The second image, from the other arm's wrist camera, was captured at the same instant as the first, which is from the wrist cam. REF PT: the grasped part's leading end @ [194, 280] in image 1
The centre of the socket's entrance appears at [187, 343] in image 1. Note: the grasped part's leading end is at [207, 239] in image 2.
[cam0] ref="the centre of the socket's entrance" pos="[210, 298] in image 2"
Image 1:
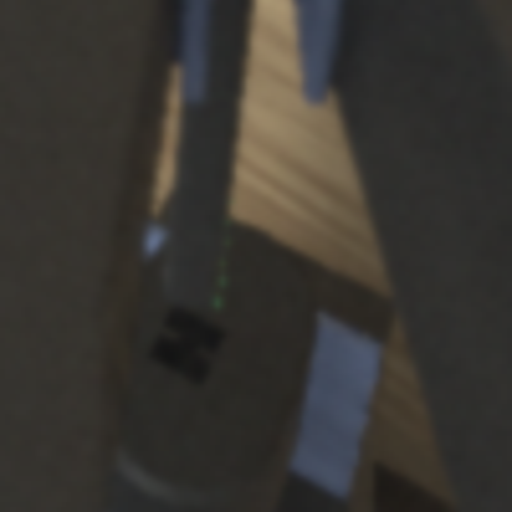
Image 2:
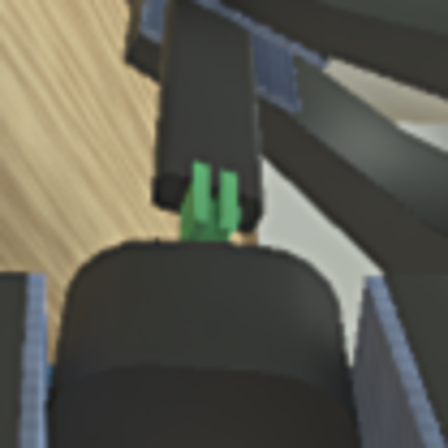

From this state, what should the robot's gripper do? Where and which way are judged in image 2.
Turn the grasped part 16.1° clockwise, as seen from its back end. Then slide it straight in.
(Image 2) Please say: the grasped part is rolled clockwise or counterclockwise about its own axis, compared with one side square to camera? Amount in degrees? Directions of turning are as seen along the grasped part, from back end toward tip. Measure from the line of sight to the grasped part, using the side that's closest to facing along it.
19.5° counterclockwise
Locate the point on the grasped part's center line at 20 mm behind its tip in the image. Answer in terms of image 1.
[211, 121]
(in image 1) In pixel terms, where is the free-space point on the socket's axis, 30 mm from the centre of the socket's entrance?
[210, 112]
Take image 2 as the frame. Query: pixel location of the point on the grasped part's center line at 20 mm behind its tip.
[207, 129]
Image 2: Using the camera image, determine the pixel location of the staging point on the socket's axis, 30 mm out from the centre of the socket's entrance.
[210, 122]
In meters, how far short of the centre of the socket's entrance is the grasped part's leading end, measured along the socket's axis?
0.0086 m
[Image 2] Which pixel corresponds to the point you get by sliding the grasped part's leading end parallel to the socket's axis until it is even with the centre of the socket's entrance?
[207, 298]
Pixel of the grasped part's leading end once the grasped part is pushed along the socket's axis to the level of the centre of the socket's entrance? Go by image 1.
[188, 341]
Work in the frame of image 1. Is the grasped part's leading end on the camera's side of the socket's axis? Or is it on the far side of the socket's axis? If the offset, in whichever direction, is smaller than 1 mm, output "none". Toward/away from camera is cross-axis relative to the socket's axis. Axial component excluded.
none
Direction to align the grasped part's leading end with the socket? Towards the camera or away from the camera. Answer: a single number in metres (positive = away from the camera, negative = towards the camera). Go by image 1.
-0.0002
